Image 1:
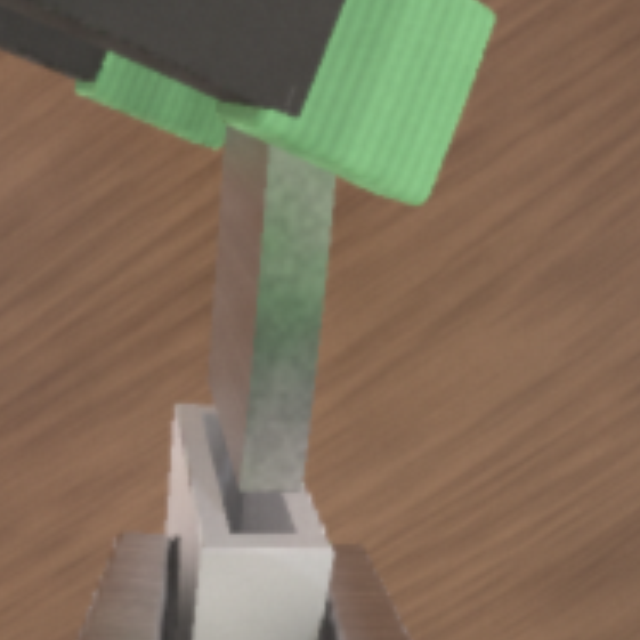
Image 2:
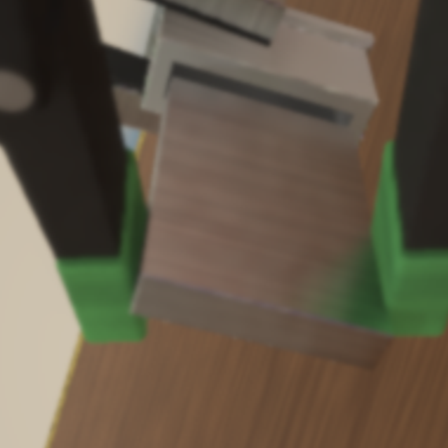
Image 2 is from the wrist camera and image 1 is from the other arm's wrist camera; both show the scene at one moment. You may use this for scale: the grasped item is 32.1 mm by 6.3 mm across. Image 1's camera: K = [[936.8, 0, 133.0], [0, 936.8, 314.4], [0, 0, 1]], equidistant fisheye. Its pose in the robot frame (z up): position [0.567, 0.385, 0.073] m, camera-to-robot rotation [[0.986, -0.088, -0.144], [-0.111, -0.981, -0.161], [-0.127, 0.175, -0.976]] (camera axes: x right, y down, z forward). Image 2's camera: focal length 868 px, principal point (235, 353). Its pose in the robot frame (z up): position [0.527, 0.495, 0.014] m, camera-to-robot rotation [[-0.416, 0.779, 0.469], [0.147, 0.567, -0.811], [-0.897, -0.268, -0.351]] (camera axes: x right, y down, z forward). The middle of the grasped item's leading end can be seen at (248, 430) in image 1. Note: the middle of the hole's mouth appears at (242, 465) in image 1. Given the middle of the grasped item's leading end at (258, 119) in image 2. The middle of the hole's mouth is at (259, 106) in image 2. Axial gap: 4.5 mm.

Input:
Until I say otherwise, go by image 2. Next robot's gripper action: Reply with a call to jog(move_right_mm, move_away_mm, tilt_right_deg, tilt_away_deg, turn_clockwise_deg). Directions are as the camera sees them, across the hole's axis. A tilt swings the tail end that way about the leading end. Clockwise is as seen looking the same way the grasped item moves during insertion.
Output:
jog(0.1, -0.2, 0, 0, 0)
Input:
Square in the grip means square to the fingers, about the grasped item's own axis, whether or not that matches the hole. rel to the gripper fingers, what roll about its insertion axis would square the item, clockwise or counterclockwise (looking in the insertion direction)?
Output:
counterclockwise
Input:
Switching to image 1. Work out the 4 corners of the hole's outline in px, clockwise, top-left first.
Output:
(200, 412), (252, 413), (297, 533), (229, 533)
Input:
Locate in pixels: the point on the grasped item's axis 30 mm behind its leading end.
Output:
(270, 169)
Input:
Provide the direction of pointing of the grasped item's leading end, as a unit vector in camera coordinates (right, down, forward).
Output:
[-0.05, 0.96, 0.27]
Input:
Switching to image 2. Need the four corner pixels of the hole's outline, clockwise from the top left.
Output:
(172, 60), (354, 114), (339, 148), (163, 98)
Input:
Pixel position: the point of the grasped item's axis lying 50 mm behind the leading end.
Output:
(262, 301)
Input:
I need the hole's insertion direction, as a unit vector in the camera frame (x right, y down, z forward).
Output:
[0.01, -0.66, 0.75]
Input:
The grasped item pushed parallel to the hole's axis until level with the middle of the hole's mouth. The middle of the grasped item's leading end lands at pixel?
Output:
(258, 107)
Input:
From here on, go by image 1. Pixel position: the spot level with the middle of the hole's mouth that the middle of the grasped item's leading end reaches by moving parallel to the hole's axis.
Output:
(244, 465)
